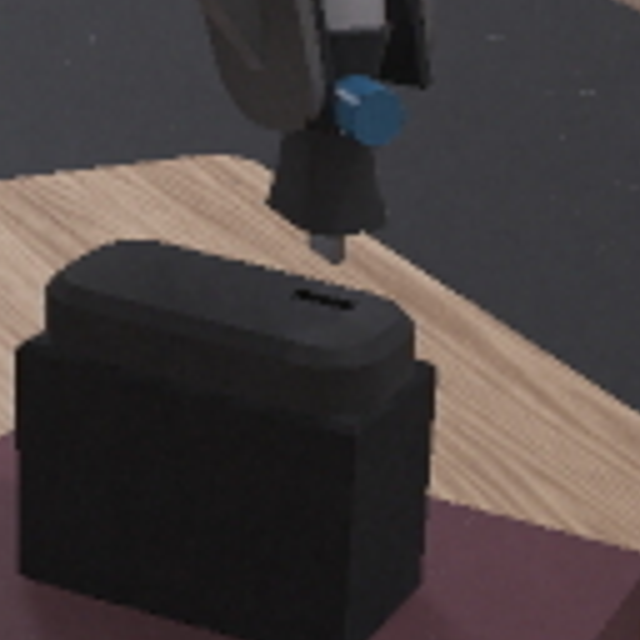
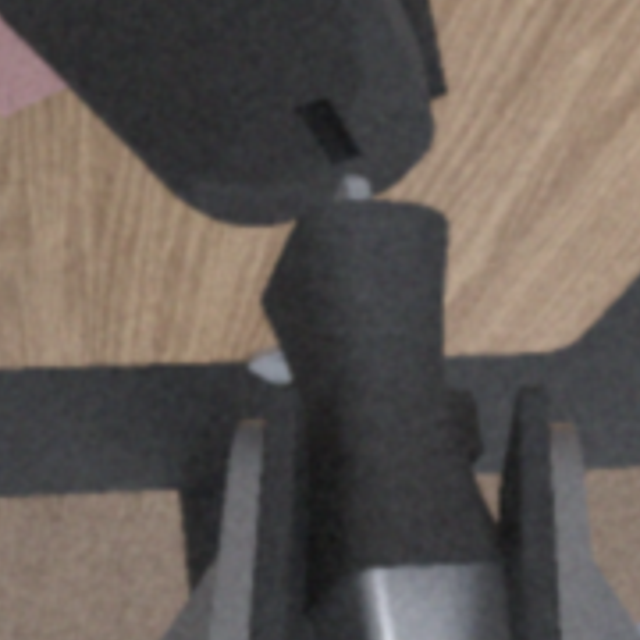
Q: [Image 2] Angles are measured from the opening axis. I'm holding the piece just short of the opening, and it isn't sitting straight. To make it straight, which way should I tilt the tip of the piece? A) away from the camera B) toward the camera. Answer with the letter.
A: B

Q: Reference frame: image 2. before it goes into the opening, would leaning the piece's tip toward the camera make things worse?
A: no

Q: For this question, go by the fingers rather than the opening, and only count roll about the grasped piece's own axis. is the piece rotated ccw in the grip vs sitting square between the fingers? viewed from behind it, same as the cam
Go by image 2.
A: no

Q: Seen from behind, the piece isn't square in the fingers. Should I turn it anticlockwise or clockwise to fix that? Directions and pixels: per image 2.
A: anticlockwise

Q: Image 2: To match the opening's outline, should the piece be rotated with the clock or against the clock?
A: against
